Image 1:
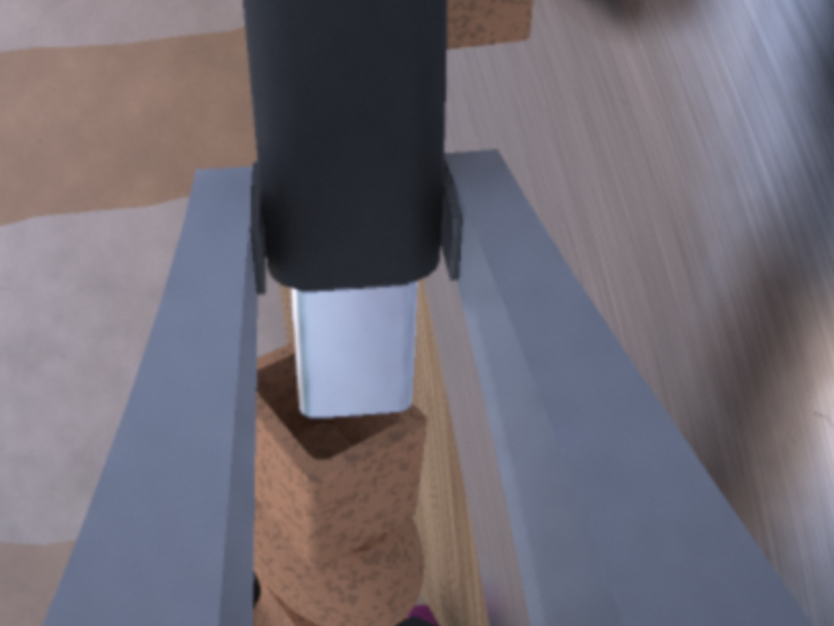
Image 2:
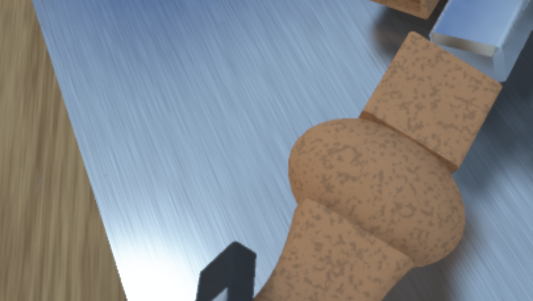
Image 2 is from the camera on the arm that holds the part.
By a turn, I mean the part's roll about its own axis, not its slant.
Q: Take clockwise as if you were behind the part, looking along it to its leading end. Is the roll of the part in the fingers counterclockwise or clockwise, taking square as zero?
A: Counterclockwise

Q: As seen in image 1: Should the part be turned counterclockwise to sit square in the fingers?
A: Yes

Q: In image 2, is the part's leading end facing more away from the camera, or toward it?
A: Away
